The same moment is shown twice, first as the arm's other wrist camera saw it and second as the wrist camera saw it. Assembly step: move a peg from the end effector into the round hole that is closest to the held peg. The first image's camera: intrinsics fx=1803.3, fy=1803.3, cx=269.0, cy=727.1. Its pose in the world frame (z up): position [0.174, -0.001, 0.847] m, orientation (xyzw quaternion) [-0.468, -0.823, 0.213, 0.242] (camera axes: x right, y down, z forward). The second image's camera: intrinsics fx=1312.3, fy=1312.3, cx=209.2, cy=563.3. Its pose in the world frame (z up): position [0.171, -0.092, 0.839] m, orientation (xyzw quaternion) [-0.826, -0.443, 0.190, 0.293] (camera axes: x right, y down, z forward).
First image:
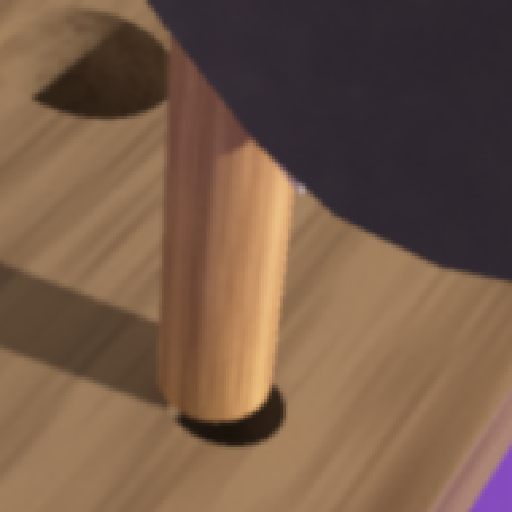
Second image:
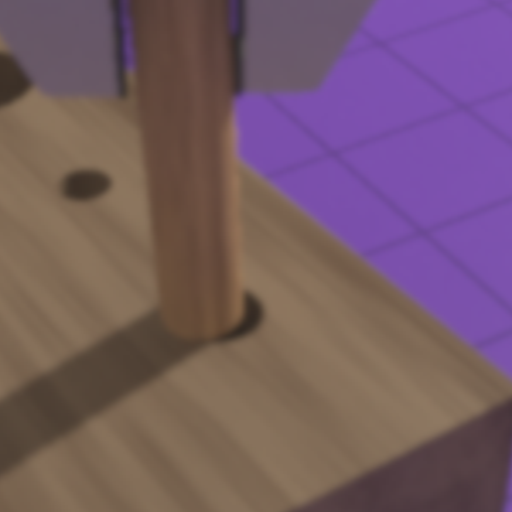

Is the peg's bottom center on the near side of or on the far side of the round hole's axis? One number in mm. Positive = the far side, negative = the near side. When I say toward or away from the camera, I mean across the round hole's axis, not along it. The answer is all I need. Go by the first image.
1.5

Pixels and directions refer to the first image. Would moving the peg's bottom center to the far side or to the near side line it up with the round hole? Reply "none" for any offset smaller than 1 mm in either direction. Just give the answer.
Near side

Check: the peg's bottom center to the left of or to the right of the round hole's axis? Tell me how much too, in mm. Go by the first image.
Left, 1.3 mm

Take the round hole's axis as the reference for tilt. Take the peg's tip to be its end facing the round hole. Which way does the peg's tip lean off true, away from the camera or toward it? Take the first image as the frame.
Away

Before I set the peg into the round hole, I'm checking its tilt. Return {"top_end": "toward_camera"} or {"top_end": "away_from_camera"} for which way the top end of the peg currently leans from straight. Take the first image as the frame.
{"top_end": "toward_camera"}

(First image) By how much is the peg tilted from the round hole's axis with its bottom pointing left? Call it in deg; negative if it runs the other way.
-6.1

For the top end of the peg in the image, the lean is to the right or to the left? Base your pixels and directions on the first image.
left
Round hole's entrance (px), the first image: (225, 401)
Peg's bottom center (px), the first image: (213, 377)
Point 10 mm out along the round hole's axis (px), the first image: (249, 305)
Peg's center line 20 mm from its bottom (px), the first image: (229, 180)
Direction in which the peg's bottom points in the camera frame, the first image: [-0.08, 0.52, 0.85]
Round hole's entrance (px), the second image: (219, 313)
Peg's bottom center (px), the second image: (201, 308)
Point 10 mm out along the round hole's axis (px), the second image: (215, 236)
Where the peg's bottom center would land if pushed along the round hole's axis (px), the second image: (201, 314)
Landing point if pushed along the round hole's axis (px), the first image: (212, 384)
